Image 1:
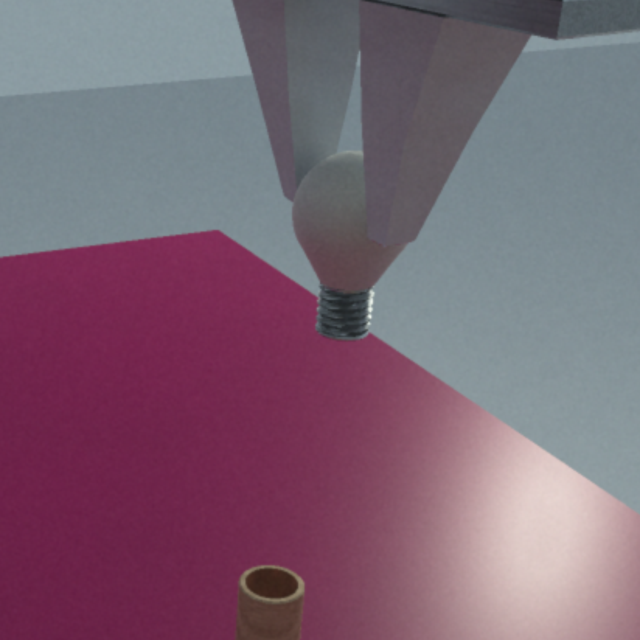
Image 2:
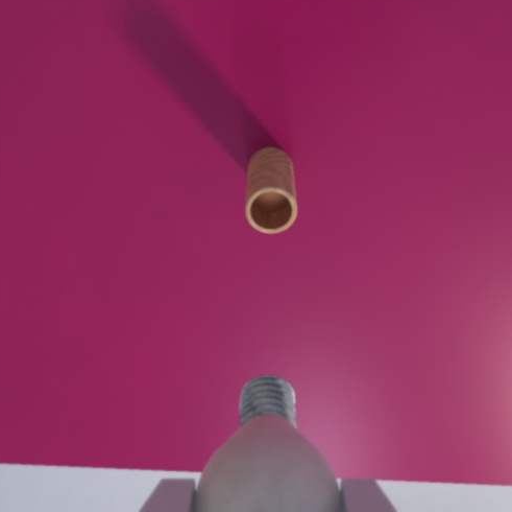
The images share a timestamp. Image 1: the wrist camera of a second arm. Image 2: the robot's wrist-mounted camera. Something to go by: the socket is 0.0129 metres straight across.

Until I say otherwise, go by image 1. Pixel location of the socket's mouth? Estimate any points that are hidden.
(271, 583)
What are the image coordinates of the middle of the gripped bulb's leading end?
(341, 331)
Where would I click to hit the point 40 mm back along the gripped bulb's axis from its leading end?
(360, 152)
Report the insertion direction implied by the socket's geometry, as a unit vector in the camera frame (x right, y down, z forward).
[0.01, 0.89, 0.45]
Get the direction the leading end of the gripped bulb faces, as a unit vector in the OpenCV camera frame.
[0.01, 0.90, 0.45]
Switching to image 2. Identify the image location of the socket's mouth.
(271, 210)
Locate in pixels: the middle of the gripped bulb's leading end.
(267, 394)
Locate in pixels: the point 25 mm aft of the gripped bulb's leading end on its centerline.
(267, 494)
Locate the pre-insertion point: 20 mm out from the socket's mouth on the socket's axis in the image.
(271, 243)
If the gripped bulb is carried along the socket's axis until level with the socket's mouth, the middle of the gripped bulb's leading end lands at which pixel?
(267, 246)
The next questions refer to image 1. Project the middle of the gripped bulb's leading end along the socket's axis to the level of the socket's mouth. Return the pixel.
(318, 573)
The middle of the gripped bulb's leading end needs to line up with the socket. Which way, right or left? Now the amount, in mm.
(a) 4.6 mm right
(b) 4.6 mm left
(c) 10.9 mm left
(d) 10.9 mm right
c
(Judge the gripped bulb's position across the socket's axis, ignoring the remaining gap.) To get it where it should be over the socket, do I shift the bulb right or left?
left
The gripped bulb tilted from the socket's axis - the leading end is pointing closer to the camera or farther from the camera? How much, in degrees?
0°
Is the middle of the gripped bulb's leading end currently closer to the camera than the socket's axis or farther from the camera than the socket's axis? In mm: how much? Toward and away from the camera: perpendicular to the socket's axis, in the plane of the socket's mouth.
Farther, 6.1 mm
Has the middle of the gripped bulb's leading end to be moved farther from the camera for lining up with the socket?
No
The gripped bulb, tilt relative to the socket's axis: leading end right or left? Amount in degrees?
0°
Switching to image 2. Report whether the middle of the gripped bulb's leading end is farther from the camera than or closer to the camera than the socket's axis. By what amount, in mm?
Farther, 12.4 mm
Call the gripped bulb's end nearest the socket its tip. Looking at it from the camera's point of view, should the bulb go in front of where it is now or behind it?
front
